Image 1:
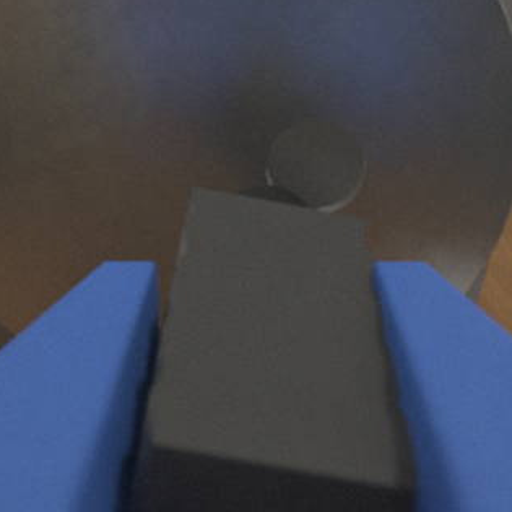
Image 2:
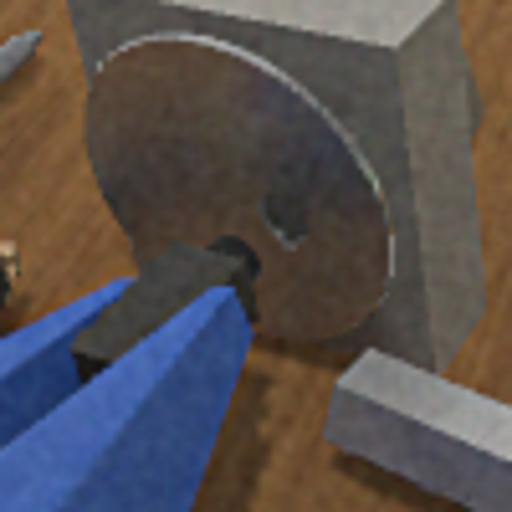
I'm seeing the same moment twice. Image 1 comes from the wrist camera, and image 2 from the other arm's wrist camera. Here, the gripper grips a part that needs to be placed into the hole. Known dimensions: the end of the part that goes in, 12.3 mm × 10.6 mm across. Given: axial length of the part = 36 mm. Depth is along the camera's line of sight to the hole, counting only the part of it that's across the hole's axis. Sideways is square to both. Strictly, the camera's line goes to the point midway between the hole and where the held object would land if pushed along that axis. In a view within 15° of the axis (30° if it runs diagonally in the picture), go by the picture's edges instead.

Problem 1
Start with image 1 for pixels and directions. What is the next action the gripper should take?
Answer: Shift the part 5.9 mm to the right and 2.4 mm toward the viewer. Then push it straight in.
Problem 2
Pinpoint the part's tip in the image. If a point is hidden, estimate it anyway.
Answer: (264, 232)
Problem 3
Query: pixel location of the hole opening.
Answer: (316, 167)
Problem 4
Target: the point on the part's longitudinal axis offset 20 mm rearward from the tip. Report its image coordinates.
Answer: (264, 371)
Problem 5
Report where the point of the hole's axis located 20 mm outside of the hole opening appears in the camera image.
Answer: (330, 269)
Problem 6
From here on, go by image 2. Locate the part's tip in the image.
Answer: (237, 257)
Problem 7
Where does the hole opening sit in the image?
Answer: (283, 218)
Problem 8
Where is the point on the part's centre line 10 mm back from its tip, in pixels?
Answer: (205, 291)
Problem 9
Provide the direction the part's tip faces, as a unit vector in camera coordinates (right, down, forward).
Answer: [0.44, -0.52, 0.73]
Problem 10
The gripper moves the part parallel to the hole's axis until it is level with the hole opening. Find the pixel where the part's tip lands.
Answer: (264, 229)
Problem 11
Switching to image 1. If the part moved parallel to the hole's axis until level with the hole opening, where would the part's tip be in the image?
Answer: (264, 191)
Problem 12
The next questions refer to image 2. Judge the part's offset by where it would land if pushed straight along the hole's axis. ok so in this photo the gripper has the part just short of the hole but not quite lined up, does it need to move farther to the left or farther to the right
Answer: farther to the right
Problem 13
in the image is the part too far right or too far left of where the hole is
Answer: too far left
